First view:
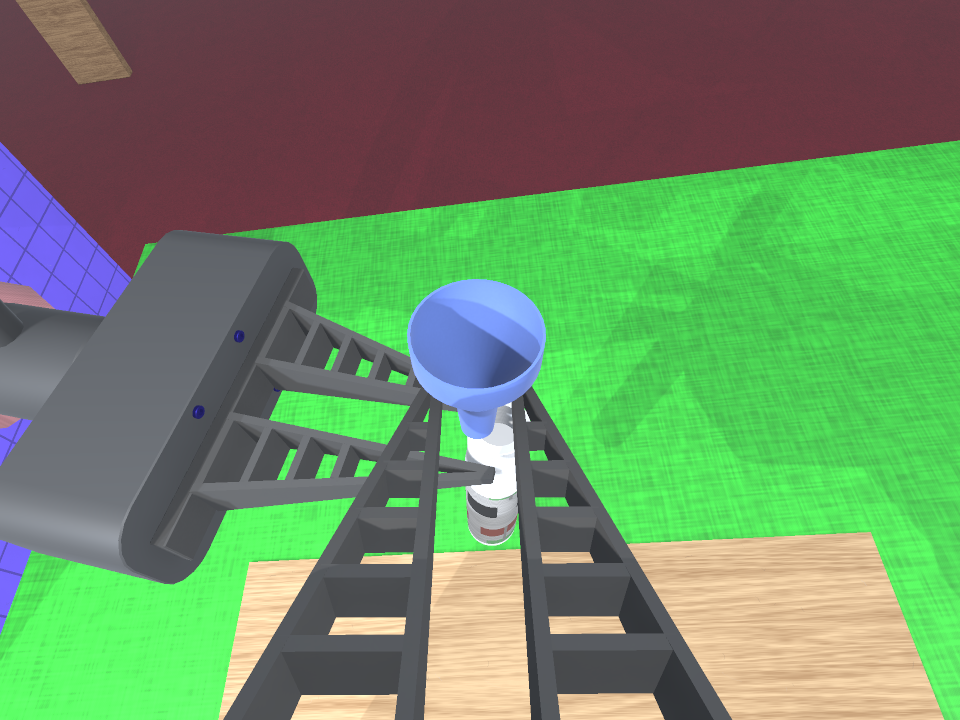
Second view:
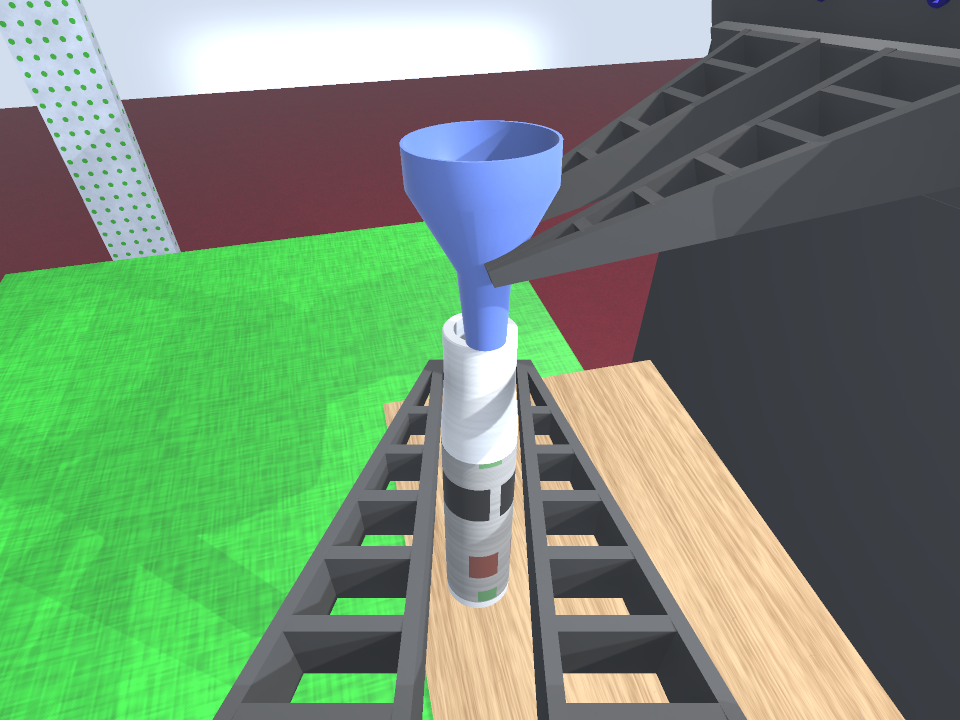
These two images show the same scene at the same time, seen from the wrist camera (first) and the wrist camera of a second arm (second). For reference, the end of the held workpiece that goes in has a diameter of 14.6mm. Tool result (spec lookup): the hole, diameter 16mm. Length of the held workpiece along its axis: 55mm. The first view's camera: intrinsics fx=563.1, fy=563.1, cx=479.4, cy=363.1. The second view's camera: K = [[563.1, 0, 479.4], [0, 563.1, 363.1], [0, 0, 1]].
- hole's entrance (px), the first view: [499, 424]
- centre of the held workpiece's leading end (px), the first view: [477, 424]
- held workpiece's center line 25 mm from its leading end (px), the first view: [477, 387]
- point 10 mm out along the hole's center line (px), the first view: [499, 412]
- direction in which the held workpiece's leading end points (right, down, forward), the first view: [0.00, 0.54, 0.84]
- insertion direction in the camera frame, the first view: [0.00, 0.51, 0.86]
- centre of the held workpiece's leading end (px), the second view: [485, 339]
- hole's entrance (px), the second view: [480, 328]
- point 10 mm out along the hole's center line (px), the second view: [480, 298]
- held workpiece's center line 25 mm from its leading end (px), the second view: [483, 258]
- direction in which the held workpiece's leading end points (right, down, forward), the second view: [0.03, 0.81, 0.58]
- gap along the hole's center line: 1 mm
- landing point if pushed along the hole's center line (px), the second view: [485, 341]
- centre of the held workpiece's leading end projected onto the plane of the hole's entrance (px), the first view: [477, 424]
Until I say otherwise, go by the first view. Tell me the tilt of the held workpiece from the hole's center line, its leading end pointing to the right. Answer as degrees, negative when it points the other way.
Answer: 0
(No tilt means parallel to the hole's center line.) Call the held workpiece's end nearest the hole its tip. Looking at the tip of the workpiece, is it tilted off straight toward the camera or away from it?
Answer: Toward
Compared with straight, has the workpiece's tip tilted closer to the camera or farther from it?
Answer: Closer to the camera.
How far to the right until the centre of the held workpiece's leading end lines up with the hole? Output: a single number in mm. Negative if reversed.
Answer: 8
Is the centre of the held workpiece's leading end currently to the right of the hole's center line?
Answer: no
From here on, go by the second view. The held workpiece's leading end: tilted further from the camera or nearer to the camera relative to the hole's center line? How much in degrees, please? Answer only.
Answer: 1 degree further
